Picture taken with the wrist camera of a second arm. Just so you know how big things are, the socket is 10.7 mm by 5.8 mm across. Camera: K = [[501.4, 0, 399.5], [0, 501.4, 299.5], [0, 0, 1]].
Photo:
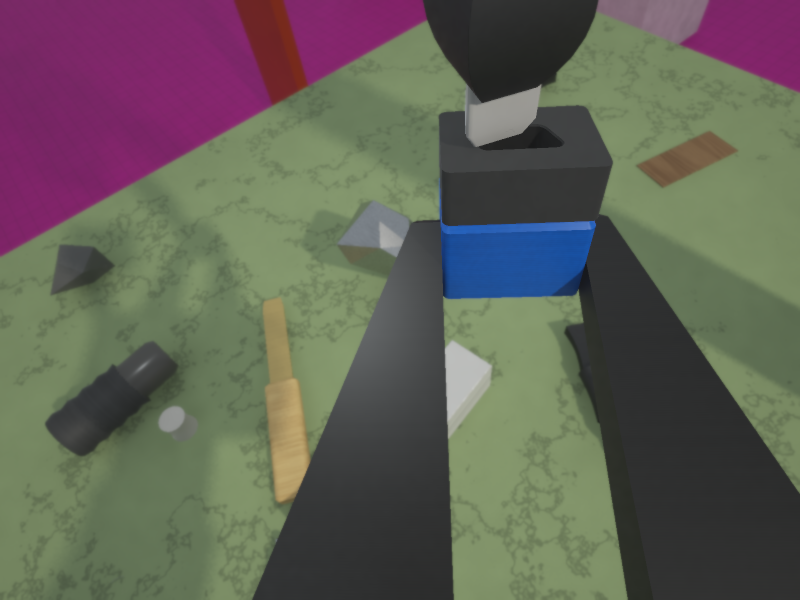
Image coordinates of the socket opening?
[518, 136]
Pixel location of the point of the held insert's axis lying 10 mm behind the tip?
[499, 59]
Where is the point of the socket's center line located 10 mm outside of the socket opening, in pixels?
[527, 58]
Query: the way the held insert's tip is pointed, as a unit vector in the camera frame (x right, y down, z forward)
[0.08, 0.57, 0.82]
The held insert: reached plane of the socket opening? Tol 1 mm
Yes
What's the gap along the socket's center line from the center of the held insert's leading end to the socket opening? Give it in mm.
0.9 mm
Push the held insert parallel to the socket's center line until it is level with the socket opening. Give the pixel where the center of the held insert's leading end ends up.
[492, 138]
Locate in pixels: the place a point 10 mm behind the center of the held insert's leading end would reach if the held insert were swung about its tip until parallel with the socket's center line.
[499, 53]
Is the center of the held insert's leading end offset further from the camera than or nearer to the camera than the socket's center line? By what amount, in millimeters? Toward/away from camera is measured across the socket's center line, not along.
0.8 mm nearer
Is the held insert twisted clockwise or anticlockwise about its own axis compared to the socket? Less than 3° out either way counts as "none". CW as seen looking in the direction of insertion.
Anticlockwise
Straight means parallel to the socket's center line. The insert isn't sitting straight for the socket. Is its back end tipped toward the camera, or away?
Toward
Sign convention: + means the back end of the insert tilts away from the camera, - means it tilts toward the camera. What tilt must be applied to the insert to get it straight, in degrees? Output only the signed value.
+8
